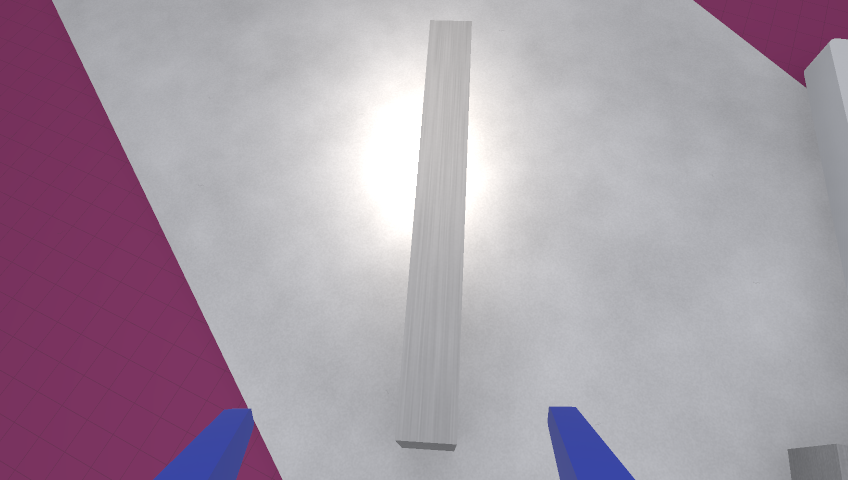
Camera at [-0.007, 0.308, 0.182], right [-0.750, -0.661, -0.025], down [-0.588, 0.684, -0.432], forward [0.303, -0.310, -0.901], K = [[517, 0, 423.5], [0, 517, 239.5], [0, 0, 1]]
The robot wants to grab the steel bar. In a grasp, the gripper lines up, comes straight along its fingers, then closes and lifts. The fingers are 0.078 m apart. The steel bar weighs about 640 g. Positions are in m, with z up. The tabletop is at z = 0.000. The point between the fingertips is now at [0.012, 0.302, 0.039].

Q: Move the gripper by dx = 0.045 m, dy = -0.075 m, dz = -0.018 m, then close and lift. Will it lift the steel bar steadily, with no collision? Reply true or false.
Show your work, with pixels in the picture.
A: Open fingertips: [345, 177] and [558, 173]
Their height above the table: 0.021 m
Way in: clear.
The fingers overlap it by 0.016 m from their tips.
Width at the pads: 0.018 m
Once gripped, the pads press on it head-on.
Weight: about 640 g
Center of mass: [440, 210]
The pads can hold that.
Answer: true
